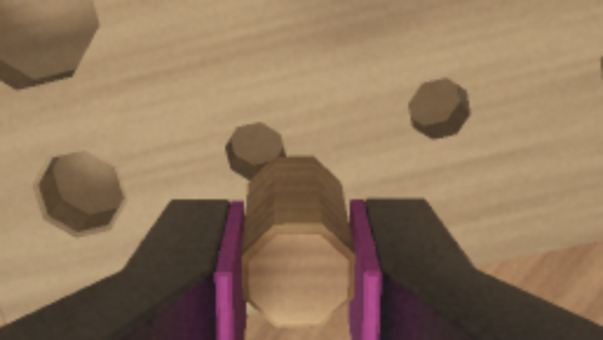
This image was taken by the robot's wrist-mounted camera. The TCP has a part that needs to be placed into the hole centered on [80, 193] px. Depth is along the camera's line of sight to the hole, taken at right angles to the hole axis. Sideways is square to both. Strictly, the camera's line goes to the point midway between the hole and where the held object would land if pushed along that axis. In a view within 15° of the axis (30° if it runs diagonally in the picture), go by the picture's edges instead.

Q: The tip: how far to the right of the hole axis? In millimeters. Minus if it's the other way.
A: 32
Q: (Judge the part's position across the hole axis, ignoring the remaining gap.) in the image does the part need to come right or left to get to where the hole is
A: left
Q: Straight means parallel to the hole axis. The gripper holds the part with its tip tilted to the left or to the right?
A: The tip is tilted to the left.
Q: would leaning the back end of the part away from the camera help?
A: no
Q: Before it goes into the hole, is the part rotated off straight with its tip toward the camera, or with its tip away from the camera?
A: It's rotated with its tip toward the camera.
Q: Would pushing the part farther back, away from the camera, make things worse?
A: No
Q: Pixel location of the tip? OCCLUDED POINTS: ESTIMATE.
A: [294, 198]
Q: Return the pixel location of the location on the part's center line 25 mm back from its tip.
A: [297, 270]
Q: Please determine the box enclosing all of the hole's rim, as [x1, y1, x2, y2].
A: [38, 152, 121, 232]
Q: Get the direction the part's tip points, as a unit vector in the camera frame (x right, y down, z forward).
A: [0.02, -0.39, 0.92]
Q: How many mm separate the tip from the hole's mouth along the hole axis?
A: 32 mm
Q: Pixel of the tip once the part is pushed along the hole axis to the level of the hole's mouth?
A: [294, 146]
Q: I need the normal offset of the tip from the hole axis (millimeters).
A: 40 mm
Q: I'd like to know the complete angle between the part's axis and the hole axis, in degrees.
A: 3°
